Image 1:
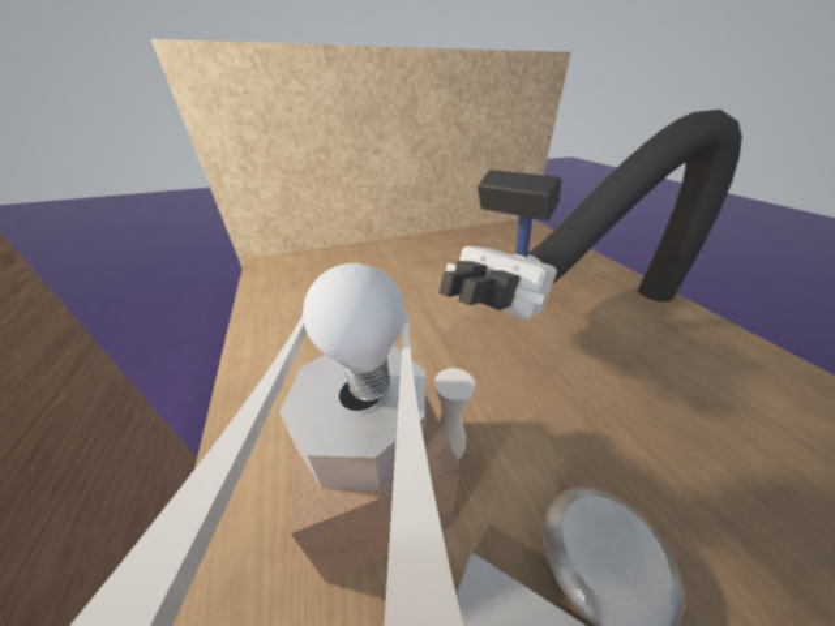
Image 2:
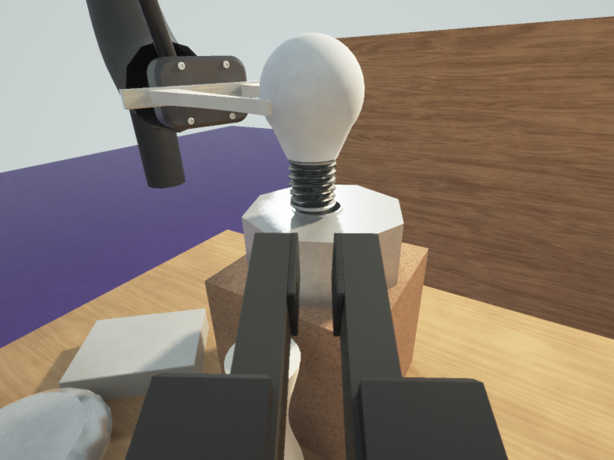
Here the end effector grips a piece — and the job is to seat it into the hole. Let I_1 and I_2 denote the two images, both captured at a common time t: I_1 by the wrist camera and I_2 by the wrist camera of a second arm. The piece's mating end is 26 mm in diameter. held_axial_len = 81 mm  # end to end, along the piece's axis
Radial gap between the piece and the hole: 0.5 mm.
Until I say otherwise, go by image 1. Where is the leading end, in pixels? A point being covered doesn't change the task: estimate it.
(370, 384)
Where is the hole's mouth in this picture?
(360, 392)
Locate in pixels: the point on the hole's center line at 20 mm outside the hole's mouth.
(356, 370)
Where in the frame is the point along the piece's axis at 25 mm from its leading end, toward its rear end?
(364, 356)
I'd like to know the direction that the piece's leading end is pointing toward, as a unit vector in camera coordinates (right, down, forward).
[0.04, 0.79, 0.61]
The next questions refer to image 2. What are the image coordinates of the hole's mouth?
(316, 205)
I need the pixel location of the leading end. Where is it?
(312, 204)
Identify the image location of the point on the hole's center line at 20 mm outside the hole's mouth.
(316, 171)
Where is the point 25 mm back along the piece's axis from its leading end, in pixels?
(312, 158)
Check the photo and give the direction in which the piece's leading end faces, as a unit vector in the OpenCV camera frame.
[0.02, 0.91, 0.40]
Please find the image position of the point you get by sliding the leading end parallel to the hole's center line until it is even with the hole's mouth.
(312, 210)
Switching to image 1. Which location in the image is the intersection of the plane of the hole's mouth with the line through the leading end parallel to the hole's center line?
(371, 387)
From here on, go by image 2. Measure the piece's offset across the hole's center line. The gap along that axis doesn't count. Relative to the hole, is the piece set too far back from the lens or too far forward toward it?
Too far forward toward the lens, 6.8 mm.
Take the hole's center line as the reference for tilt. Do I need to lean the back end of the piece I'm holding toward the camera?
Yes.
